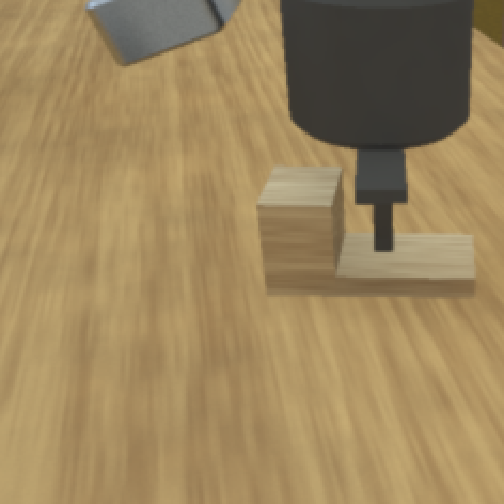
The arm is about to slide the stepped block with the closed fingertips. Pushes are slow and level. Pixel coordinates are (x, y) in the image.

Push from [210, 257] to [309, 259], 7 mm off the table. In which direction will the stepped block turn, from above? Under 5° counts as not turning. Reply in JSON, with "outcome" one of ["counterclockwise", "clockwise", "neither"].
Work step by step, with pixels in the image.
In the image, it goes mostly right.
The center of mass is at [338, 240]. Projected to the push's height, it's at [339, 259].
The push's line passes through the center of mass.
Pushing right, through the center of mass, slides it with almost no turn.
Answer: {"outcome": "neither"}
